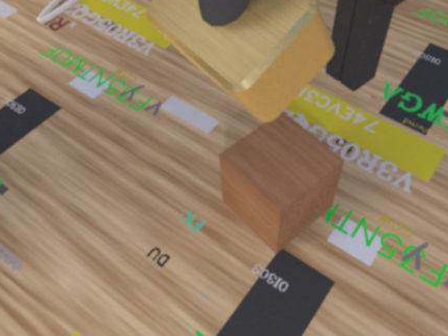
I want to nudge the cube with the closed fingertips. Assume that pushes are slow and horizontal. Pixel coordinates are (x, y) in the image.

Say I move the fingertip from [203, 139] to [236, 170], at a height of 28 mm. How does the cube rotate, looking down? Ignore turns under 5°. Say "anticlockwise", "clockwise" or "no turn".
anticlockwise
